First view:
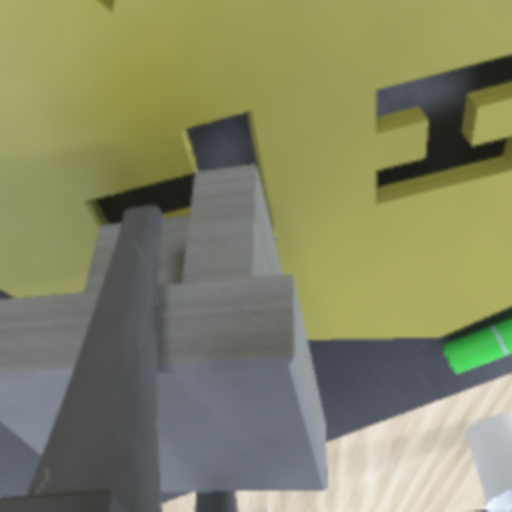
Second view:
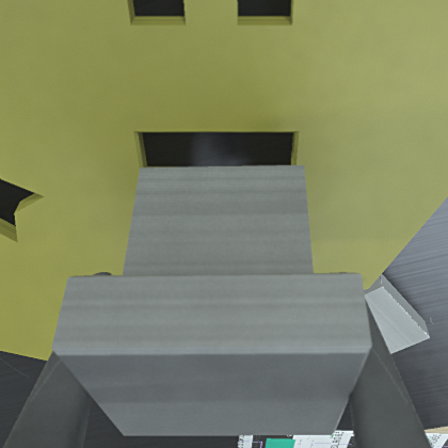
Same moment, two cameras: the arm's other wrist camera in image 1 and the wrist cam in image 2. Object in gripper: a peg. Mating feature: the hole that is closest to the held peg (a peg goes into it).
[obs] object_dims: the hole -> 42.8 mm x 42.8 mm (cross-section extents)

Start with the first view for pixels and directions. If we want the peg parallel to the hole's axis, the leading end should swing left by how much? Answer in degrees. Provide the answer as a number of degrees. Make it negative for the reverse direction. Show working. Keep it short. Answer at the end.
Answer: Leading end at [188, 232]
50 mm back along its center line: [165, 425]
If it were straight, that would be at [219, 418]
The difference has a component of 54.4 px left
At about 5.15 px/mm, that's 54.4 / 5.15 = 10.6 mm
Its rear end leans asin(10.6 / 50) = 12° that way, so its leading end points right
Final answer: 12

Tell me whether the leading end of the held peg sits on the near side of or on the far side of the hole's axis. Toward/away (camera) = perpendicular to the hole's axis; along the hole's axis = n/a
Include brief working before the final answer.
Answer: The first view: leading end at [188, 232], hole at [180, 203]
The second view: leading end at [226, 213], hole at [219, 196]
Let g be the gap along the axis, d the offset away from the first view's camera, and s the offset to the right in the first view
s ≈ 0.9 mm
In the first view it looks 7.6 mm out along the axis: 0.69 g + 0.72 d = 7.6
In the second view it looks 2.4 mm across the axis (right is positive): 1.0 d + 0.05 s = 2.4
Solving: g = 8.6 mm, d = 2.4 mm
Final answer: far side

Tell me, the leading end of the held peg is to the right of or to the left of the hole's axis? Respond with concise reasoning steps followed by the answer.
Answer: Leading end at [188, 232], hole at [180, 203]
Gap along the axis ≈ 8.5 mm
Pushed straight in, it lands at [185, 209]
Its miss has a component of 3.7 px right
Scale that way ≈ 3.9 px/mm
Offset = 3.7 / 3.9 = 0.9 mm
Final answer: right

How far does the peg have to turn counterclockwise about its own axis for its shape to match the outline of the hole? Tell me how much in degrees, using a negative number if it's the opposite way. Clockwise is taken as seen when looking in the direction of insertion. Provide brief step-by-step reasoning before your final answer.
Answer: Across its leading end, its midline runs from [115, 240] to [266, 224]
Matched to the hole, that would run from [115, 239] to [266, 225]
So it's rolled about 1° counterclockwise
Final answer: -1

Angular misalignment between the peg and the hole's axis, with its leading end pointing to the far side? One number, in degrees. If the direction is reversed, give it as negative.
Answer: -2
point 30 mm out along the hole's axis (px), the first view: [194, 296]
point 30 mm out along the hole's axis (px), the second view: [214, 269]
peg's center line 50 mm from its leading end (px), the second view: [221, 386]
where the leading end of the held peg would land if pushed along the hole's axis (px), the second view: [227, 195]
